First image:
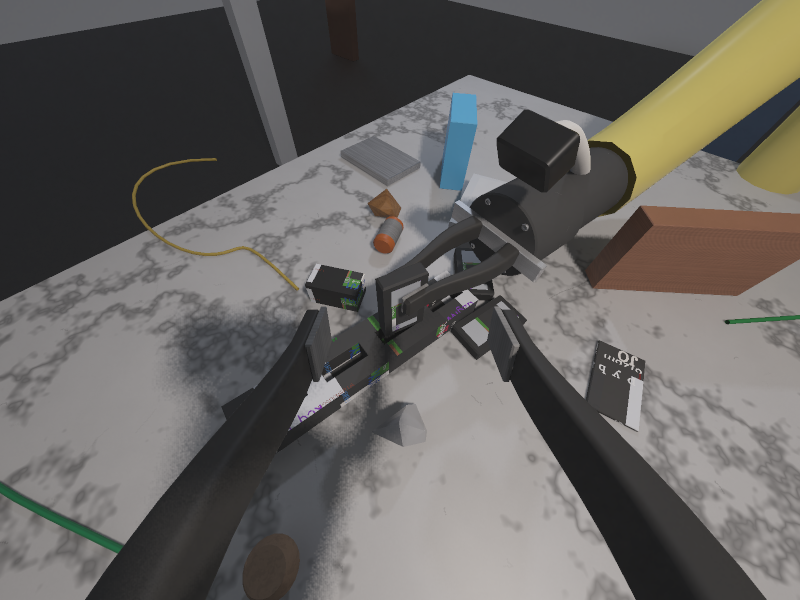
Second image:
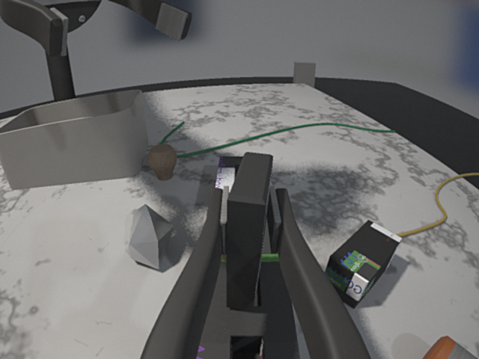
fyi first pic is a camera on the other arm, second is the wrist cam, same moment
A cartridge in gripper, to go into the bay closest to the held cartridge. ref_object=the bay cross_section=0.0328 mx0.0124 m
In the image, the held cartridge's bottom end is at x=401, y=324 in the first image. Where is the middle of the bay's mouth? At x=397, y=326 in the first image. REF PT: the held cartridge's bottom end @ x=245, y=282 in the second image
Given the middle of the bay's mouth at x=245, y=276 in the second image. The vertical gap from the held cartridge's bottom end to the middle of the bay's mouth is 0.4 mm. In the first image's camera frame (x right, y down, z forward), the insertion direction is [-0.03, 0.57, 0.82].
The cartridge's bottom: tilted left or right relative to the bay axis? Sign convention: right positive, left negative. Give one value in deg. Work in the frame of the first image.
1
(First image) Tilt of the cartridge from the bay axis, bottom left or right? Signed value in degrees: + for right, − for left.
1
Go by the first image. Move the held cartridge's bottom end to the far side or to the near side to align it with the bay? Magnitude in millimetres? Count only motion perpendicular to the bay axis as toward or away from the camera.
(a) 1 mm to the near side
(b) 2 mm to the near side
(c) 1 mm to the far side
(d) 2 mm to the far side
b
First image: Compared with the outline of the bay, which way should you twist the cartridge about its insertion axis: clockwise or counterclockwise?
Twist it counterclockwise.
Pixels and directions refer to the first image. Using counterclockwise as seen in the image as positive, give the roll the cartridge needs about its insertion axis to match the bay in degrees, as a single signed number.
10
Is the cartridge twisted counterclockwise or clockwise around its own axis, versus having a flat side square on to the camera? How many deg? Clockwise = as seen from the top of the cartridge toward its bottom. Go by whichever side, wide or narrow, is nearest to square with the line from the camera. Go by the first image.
28° counterclockwise
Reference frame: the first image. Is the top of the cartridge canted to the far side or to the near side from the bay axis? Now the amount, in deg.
1° to the far side
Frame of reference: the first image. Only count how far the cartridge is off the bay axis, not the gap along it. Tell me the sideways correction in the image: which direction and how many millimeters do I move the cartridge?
Left, 3 mm
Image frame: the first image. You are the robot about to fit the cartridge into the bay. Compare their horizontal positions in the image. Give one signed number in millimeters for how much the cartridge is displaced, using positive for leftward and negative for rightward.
-3 mm
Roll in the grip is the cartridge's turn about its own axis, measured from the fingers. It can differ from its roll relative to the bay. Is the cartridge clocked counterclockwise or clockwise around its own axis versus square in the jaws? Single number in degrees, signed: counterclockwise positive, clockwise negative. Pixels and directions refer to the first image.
-10
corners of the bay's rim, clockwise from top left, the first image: x=374, y=332, x=409, y=310, x=419, y=321, x=384, y=344
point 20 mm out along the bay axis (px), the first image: x=397, y=312
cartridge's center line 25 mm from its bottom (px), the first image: x=401, y=305
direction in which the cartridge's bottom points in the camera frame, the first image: [-0.01, 0.59, 0.81]
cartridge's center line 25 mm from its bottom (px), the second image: x=248, y=243
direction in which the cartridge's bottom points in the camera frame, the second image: [-0.03, 0.86, 0.51]
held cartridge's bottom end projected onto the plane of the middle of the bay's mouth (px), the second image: x=245, y=282
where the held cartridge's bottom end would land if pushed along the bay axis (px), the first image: x=401, y=324
